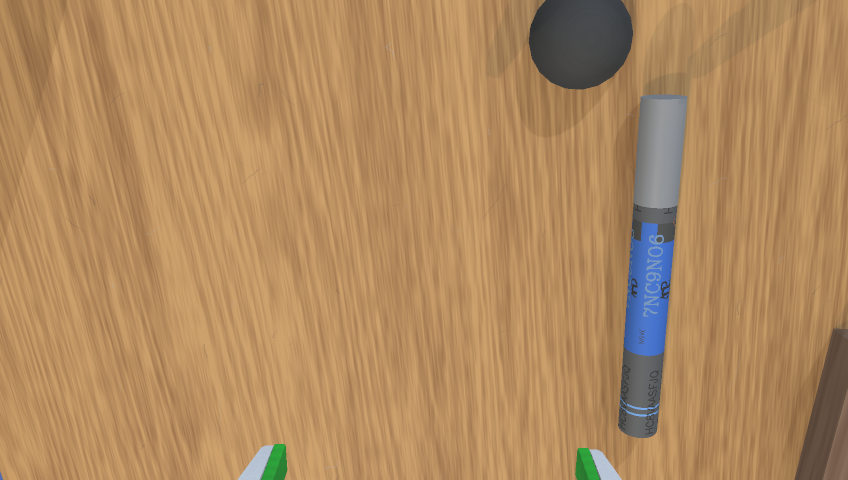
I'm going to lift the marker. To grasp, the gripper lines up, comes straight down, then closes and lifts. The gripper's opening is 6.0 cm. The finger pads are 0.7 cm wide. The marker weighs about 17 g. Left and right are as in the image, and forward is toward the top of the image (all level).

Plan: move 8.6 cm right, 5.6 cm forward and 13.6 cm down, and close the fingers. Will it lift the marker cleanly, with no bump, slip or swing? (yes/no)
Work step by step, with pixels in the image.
Open fingertips: (581, 108) and (742, 109)
Their height above the table: 0.4 cm
Way in: clear.
The fingers overlap it by 1.3 cm from their tips.
Width at the pads: 1.6 cm
Once gripped, the pads press on it head-on.
Weight: about 17 g
Center of mass: (649, 274), 6.5 cm horizontally from the middle of where it's gripped
The pads can hold that.
Answer: yes
